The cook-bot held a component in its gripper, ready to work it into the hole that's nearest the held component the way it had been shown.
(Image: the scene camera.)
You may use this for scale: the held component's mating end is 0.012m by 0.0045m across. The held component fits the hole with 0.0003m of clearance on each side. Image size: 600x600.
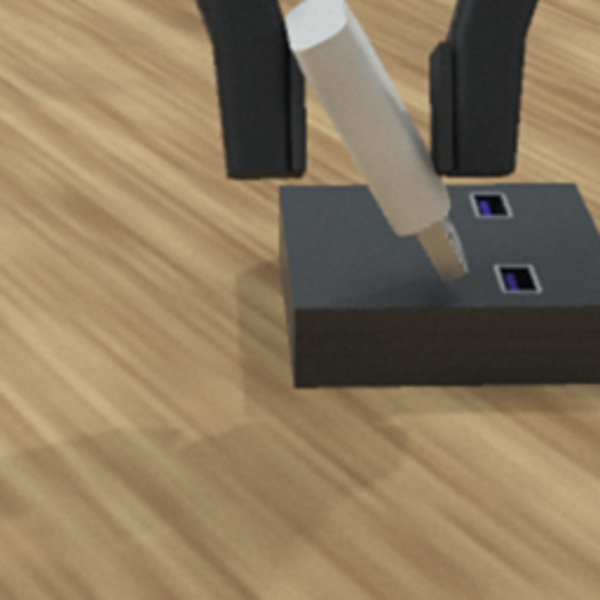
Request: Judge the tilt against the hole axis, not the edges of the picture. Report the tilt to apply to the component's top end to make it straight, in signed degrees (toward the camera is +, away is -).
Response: -16°

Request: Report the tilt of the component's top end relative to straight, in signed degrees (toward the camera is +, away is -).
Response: +16°

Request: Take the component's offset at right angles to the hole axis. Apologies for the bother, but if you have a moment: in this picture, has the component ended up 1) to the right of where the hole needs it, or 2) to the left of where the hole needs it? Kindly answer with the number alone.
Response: 2

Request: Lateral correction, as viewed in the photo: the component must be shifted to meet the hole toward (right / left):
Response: Right

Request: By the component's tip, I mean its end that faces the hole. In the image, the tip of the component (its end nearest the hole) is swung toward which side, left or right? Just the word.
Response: right

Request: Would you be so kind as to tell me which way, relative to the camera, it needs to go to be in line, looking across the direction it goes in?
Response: Away from the camera

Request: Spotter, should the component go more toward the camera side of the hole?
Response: No
